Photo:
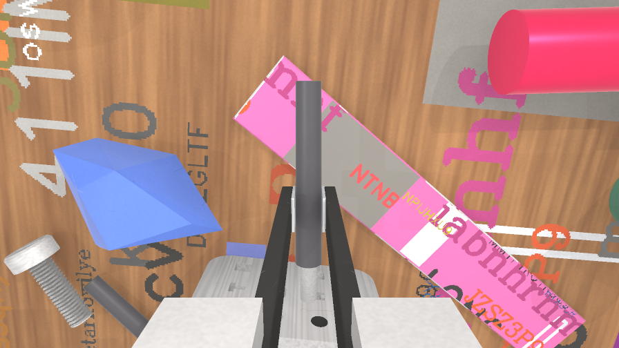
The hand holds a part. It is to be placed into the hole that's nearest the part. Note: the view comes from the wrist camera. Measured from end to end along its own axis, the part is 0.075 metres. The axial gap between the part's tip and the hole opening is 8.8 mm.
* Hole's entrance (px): (319, 321)
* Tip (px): (308, 298)
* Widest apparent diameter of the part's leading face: 16 px
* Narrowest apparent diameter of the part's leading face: 9 px
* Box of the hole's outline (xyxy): [310, 316, 327, 327]
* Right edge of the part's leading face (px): (316, 299)
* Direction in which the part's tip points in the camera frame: [0.00, 0.97, 0.24]
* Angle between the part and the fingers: 90 deg
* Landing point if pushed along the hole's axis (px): (305, 320)
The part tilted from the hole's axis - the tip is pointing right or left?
Right
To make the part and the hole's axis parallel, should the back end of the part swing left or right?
Right
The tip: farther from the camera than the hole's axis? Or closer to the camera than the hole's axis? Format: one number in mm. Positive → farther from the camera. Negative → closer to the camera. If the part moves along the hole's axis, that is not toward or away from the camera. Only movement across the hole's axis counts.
-0.5
